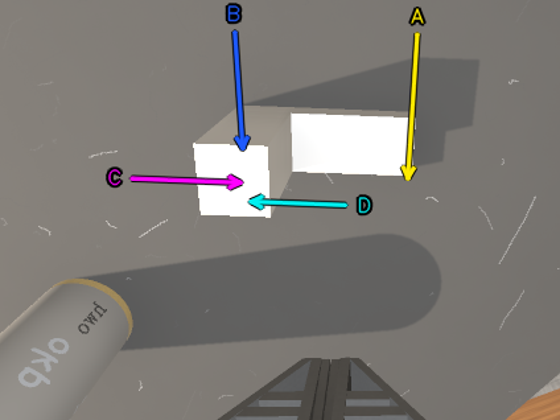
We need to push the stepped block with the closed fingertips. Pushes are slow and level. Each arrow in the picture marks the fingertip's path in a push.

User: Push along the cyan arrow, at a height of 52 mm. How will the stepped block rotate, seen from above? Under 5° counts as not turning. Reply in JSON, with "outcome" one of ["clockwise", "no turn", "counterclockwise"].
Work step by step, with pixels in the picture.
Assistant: The push goes from (345, 205) to (251, 201).
In the picture, it goes mostly left.
The center of mass is at (284, 150). Projected to the push's height, it's at (272, 170).
The push's line passes below the center of mass.
Pushing left, below the center of mass, turns it clockwise.
Answer: {"outcome": "clockwise"}
